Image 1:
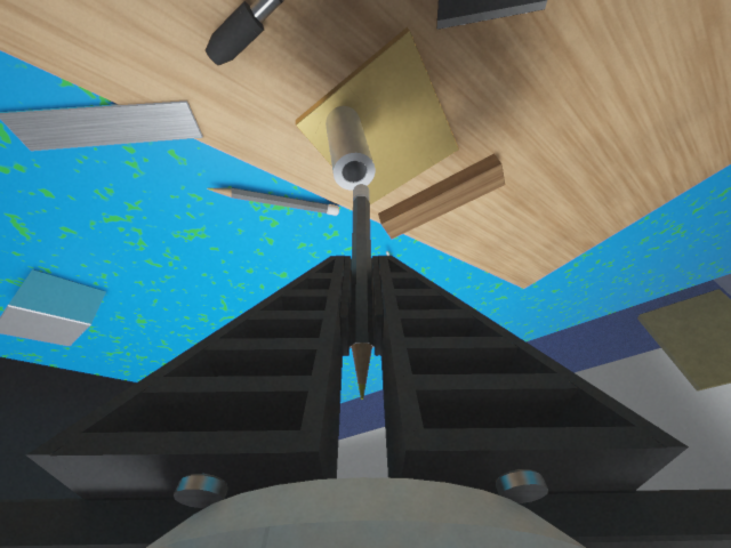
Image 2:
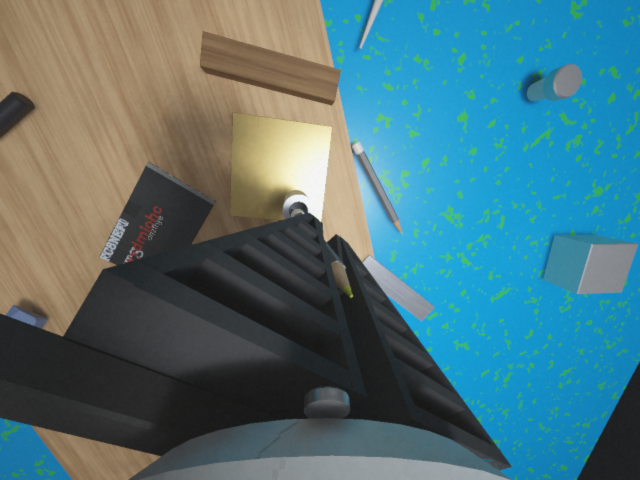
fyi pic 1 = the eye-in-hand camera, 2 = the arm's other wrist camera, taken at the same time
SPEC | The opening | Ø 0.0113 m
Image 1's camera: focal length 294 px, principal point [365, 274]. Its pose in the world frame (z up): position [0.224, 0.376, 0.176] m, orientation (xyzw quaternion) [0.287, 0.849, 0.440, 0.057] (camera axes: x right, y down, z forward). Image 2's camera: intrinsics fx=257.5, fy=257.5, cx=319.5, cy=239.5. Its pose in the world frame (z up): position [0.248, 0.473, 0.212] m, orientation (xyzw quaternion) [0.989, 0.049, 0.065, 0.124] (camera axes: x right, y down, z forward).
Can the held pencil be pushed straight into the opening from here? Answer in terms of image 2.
Not yet. Tilt the held pencil's rear end 7° to the left and 5° toward the top of the picture, pivoting on its leading end. Then guide it straight in.
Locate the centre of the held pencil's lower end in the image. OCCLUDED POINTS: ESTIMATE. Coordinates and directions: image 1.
[361, 189]
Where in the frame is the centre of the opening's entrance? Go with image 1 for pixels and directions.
[354, 172]
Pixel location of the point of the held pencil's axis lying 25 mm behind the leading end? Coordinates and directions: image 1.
[361, 230]
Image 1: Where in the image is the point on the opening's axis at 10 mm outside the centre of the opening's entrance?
[357, 185]
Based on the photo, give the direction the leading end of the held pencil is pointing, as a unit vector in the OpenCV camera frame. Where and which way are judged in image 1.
[-0.01, -0.80, 0.60]
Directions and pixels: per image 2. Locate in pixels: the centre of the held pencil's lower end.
[297, 214]
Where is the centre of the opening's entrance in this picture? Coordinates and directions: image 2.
[298, 211]
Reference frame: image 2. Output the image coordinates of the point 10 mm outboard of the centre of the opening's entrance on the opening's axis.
[299, 213]
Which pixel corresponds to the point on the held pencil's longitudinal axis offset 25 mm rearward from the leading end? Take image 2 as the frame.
[305, 227]
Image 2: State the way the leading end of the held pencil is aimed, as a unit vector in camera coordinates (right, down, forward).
[-0.24, -0.32, 0.92]
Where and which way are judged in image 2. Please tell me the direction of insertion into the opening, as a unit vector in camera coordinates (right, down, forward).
[-0.12, -0.25, 0.96]
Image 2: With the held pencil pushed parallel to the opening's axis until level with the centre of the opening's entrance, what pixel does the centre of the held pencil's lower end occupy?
[296, 211]
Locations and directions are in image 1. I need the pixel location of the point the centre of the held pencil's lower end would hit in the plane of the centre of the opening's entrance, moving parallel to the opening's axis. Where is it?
[356, 170]
